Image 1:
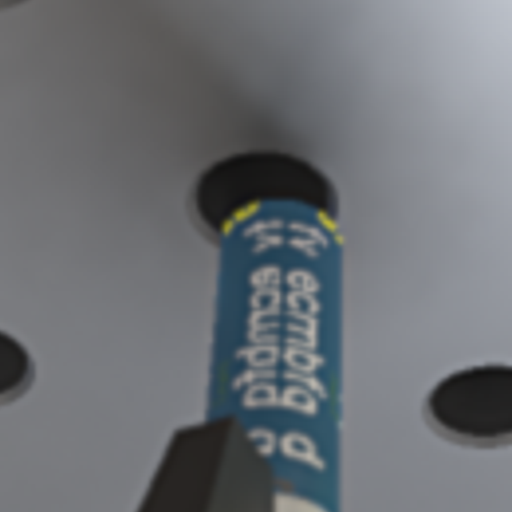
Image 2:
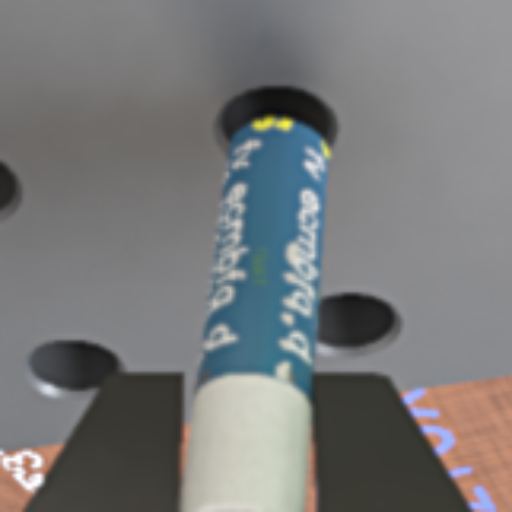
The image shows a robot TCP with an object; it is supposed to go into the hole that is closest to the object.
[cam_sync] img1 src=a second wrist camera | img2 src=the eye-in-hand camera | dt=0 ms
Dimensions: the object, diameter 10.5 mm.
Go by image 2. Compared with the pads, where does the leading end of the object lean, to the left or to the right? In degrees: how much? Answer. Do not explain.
Right, 5°

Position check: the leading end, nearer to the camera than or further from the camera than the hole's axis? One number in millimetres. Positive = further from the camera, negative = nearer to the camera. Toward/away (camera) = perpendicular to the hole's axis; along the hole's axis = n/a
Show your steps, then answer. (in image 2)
Image 2: leading end at (278, 151), hole at (276, 129)
Image 1: leading end at (281, 243), hole at (262, 206)
Let g be the gap along the axis, d the offset away from image 2's camera, and s the offset to the right in image 2
s ≈ 0.3 mm
In image 2 it looks 2.3 mm out along the axis: 0.72 g + 0.7 d = 2.3
In image 1 it looks 1.7 mm across the axis (right is positive): -0.91 d + 0.42 s = 1.7
Solving: g = 4.9 mm, d = -1.7 mm
Answer: -1.7

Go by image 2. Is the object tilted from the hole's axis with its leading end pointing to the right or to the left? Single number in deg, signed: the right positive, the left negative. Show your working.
Leading end at (278, 151)
30 mm back along its center line: (254, 395)
If it were straight, that would be at (284, 397)
The difference has a component of 30.5 px to the left
At about 11.2 px/mm, that's 30.5 / 11.2 = 2.7 mm
Its tail end leans asin(2.7 / 30) = 5° that way, so its leading end points to the right
Answer: 5
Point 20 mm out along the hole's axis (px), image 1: (260, 387)
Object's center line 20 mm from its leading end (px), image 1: (273, 420)
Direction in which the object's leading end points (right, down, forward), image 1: [0.03, -0.60, 0.80]
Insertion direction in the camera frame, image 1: [0.00, -0.67, 0.74]
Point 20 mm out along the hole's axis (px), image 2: (279, 276)
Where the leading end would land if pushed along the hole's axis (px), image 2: (278, 118)
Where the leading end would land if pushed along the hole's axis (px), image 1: (281, 202)

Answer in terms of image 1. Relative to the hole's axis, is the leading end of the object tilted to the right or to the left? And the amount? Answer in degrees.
Right, 2°

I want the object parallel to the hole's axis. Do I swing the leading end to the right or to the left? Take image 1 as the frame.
Left

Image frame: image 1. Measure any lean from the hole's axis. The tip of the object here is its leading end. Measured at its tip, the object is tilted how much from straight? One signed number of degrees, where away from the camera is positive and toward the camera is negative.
+5°

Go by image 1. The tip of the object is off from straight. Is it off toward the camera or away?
away
